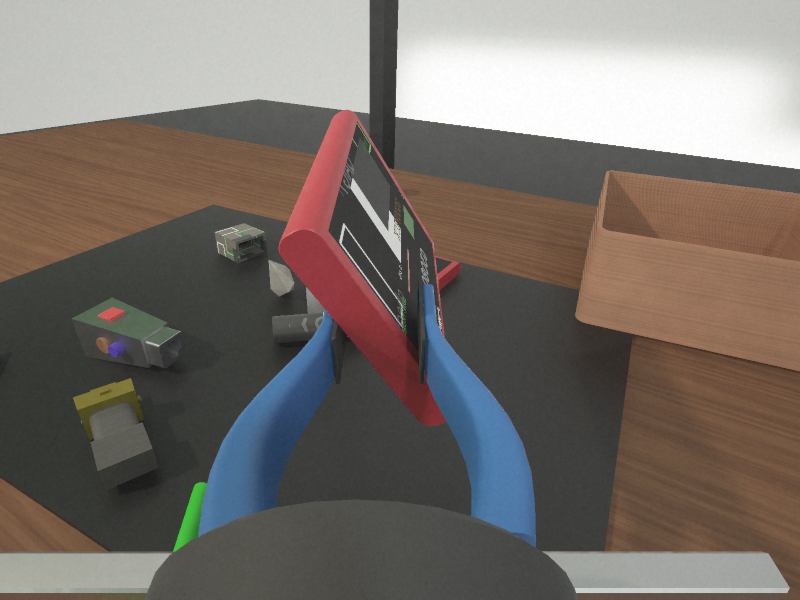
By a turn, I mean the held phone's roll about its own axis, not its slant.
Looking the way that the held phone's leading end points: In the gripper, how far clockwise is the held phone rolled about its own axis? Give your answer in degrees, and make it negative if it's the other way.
-30
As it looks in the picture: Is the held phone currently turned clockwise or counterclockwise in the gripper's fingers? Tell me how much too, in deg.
Counterclockwise, 30°
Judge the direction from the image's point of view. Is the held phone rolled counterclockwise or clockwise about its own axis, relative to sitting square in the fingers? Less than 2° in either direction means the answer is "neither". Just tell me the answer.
Counterclockwise
